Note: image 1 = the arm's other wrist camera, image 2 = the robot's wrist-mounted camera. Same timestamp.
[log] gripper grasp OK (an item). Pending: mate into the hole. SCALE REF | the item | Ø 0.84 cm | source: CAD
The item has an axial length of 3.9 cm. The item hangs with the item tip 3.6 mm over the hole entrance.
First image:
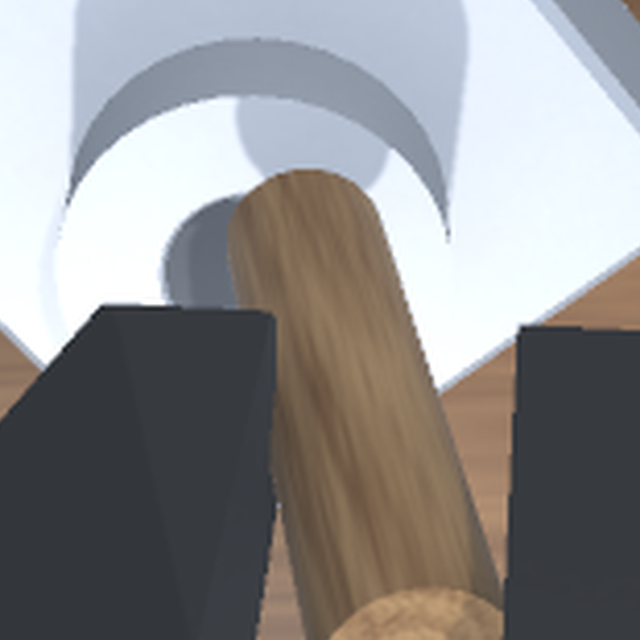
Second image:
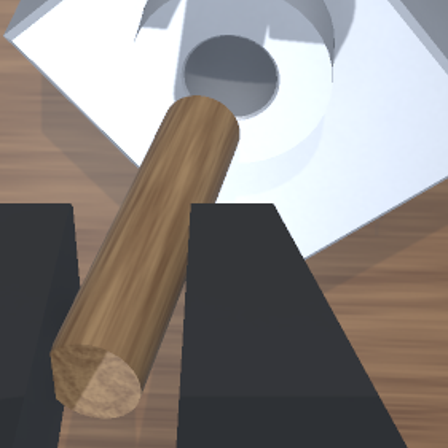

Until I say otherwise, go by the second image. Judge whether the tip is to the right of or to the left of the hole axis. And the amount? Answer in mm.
left, 2.0 mm
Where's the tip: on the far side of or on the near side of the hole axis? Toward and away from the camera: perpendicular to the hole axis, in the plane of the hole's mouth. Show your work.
The second image: tip at (201, 129), hole at (230, 79)
The first image: tip at (305, 240), hole at (255, 278)
Let g be the gap along the axis, d the offset away from the second image's camera, and s the offset to the right in the second image
s ≈ -2.0 mm
In the second image it looks 5.8 mm out along the axis: 0.51 g + 0.86 d + 0.01 s = 5.8
In the first image it looks -2.2 mm out along the axis: 0.46 g - 0.88 d - 0.09 s = -2.2
Solving: g = 3.6 mm, d = 4.6 mm
Answer: far side
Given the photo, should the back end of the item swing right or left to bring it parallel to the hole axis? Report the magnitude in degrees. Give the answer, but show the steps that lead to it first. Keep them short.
Tip at (201, 129)
30 mm back along its center line: (122, 311)
If it were straight, that would be at (165, 316)
The difference has a component of 43.7 px left
At about 11.52 px/mm, that's 43.7 / 11.52 = 3.8 mm
Its back end leans asin(3.8 / 30) = 7° that way, so its tip points right
Answer: right, 7°
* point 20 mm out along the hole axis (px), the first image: (244, 469)
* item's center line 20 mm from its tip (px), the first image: (356, 432)
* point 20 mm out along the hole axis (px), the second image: (211, 187)
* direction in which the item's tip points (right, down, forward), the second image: [0.21, -0.61, 0.76]
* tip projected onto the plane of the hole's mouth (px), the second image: (205, 111)
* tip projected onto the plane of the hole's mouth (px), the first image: (305, 210)
